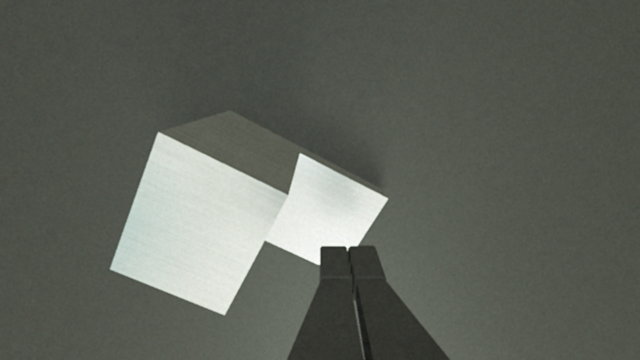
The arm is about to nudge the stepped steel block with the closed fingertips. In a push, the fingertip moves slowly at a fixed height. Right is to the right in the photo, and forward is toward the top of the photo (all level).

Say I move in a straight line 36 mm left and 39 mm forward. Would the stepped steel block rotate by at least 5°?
Yes.

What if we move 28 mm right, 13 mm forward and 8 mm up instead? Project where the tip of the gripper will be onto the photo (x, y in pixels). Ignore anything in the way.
(441, 234)
